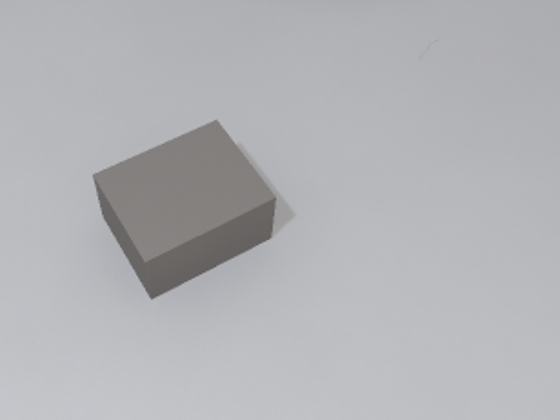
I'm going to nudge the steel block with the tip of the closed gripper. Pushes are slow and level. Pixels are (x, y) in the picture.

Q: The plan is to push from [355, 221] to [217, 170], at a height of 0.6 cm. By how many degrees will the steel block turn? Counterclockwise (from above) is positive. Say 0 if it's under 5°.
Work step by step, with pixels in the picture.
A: In the picture, it goes mostly left.
The center of mass is at [184, 207]. Projected to the push's height, it's at [185, 214].
The push's line passes above the center of mass.
Pushing left, above the center of mass, turns it counterclockwise.
Answer: 22
